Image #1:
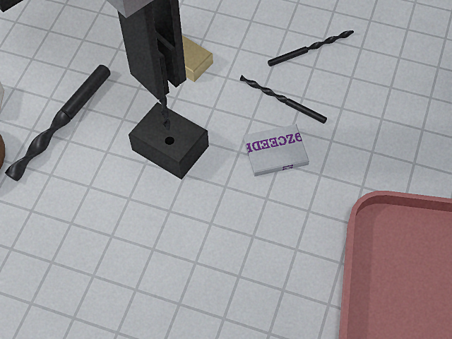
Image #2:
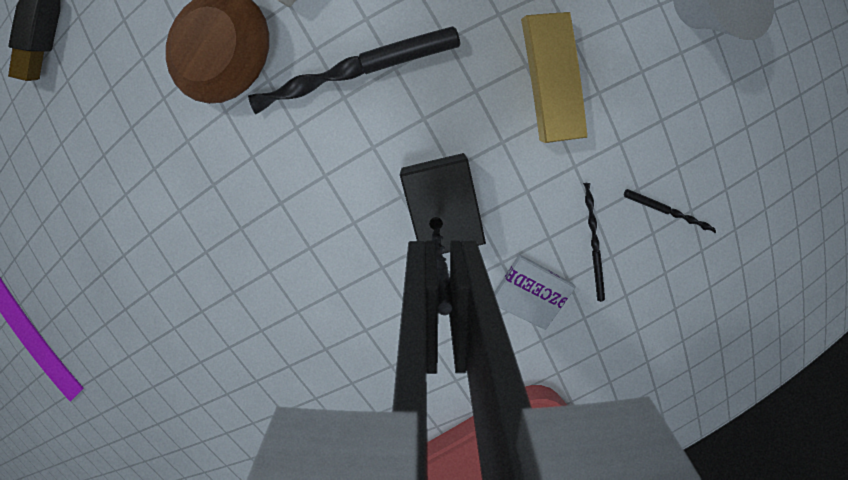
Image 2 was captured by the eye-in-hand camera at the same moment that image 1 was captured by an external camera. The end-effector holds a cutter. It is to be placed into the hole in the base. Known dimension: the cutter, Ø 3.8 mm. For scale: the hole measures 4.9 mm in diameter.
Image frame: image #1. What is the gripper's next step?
It's lined up and straight, so slide it straight in.
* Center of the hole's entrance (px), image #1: (169, 140)
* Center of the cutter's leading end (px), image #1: (167, 127)
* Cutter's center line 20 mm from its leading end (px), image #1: (163, 103)
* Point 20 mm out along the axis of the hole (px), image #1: (166, 118)
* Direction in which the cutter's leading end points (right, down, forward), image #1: [0.02, 0.51, 0.86]
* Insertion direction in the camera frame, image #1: [0.02, 0.51, 0.86]
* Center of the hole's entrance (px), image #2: (436, 223)
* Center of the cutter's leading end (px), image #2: (437, 232)
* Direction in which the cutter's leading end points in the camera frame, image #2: [0.00, -0.32, 0.95]
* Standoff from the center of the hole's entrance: 11.3 mm
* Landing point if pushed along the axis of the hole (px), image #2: (436, 222)
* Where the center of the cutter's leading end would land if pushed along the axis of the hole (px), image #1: (169, 140)
